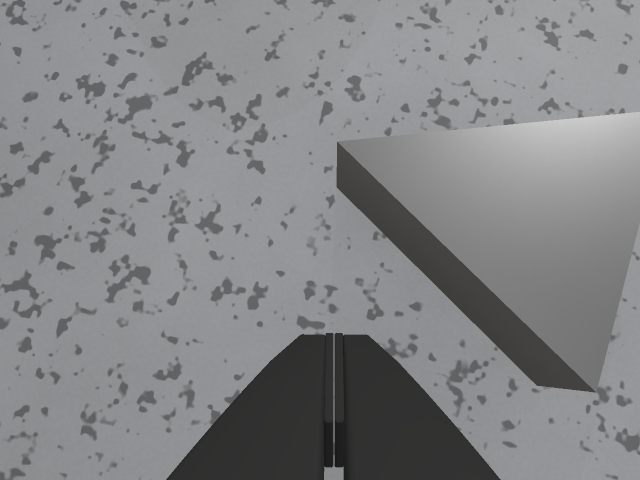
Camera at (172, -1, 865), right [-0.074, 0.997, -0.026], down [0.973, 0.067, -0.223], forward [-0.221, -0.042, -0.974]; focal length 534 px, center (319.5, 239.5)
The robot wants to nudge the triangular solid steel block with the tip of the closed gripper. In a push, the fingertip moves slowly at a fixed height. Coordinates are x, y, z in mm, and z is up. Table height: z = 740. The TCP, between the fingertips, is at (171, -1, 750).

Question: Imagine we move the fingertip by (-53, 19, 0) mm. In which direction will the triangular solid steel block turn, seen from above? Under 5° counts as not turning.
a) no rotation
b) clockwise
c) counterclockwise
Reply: b

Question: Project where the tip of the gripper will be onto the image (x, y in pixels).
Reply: (430, 125)

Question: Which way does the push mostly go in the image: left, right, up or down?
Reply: up

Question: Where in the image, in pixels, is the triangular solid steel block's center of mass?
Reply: (507, 226)

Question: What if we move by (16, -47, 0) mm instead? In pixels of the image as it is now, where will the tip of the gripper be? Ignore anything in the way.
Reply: (102, 415)
